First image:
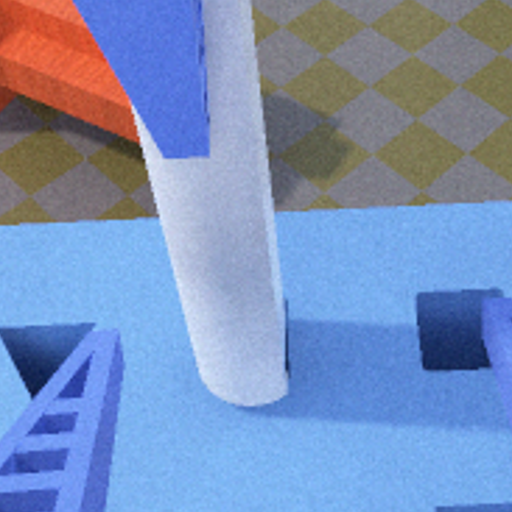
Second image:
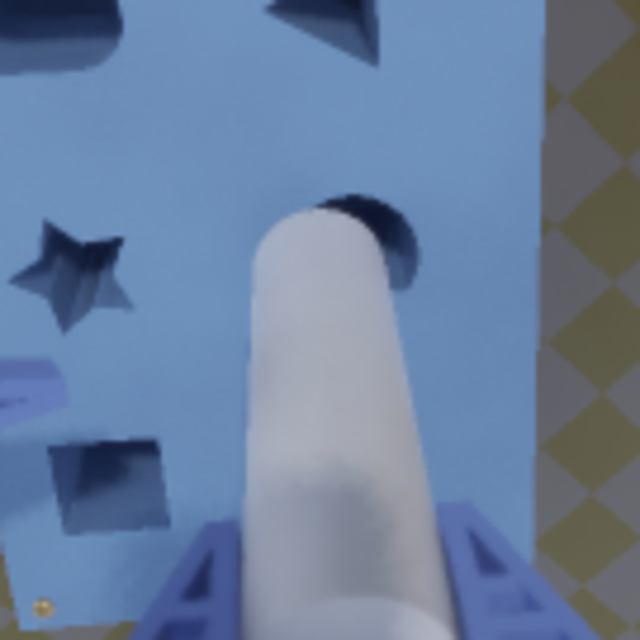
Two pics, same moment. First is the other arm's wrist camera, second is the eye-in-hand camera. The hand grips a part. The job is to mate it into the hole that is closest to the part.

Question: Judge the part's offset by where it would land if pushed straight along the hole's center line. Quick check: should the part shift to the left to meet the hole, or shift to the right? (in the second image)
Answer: It should shift to the right.

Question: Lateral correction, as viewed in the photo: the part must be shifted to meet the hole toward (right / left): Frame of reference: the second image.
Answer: Right

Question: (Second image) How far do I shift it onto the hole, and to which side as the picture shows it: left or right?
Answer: 6.0 mm to the right
